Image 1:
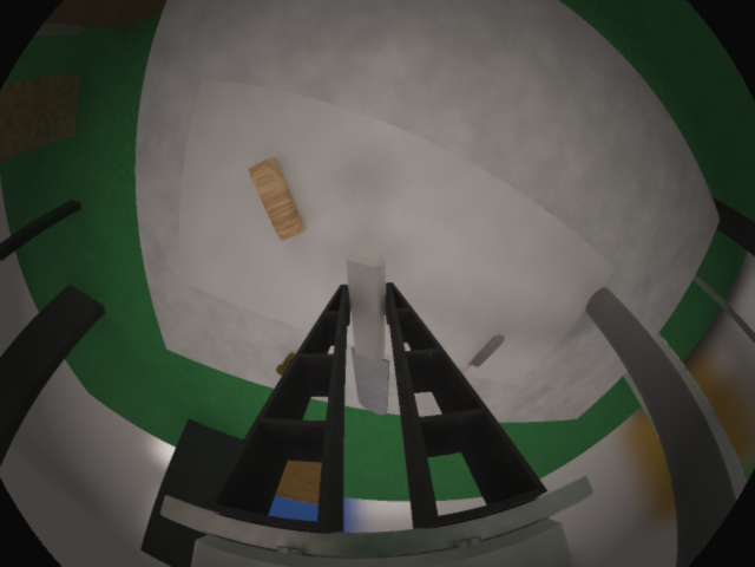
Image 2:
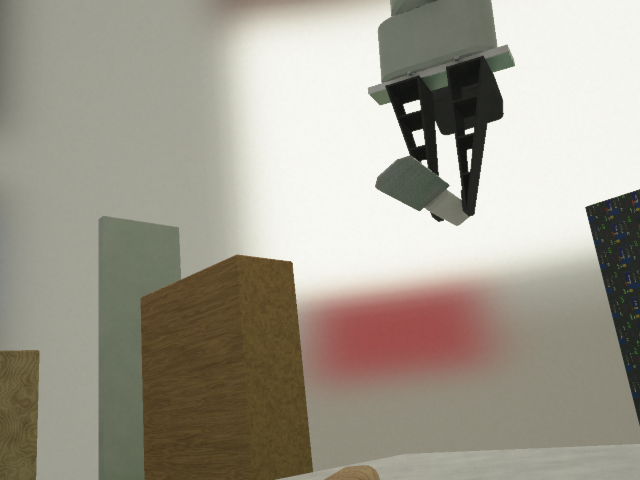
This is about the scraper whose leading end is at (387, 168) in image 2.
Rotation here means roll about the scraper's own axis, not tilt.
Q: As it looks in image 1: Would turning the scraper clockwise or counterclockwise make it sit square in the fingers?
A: counterclockwise

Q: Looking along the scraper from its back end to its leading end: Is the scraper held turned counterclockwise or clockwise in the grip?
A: clockwise

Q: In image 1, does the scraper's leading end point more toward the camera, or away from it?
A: away

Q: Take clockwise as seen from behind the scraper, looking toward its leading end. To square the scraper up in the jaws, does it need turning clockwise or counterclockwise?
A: counterclockwise
